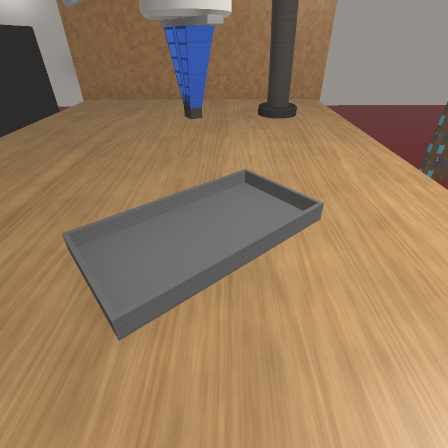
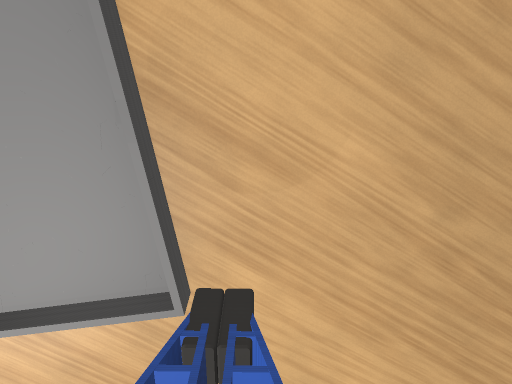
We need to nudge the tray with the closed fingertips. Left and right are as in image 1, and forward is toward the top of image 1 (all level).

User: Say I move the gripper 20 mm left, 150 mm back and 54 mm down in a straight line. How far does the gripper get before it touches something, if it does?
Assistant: All the way
